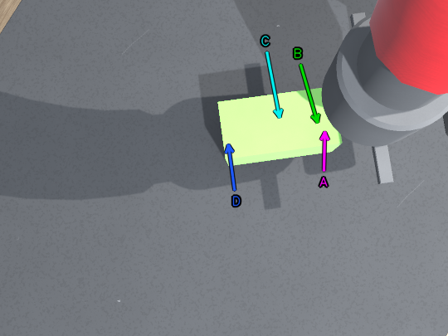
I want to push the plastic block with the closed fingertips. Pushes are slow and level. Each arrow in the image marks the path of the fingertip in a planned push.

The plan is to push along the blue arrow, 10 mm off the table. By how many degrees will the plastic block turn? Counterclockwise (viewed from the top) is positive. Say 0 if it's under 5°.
-27
